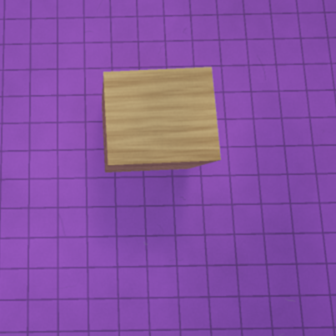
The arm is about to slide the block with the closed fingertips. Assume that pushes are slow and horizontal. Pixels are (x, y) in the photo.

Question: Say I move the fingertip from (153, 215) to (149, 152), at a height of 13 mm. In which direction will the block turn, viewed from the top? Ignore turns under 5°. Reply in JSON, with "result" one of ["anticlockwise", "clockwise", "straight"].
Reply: {"result": "straight"}
